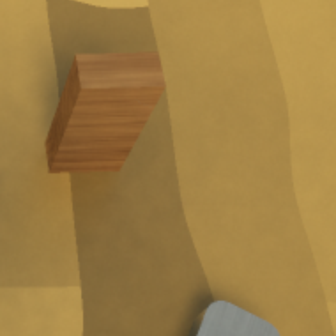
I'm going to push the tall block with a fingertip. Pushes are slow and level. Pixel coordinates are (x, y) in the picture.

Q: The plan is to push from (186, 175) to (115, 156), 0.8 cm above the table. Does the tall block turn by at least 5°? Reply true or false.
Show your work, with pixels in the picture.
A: In the picture, it goes mostly left.
The center of mass is at (99, 117). Projected to the push's height, it's at (85, 148).
The push's line passes through the center of mass.
Pushing left, through the center of mass, slides it with almost no turn.
Answer: false
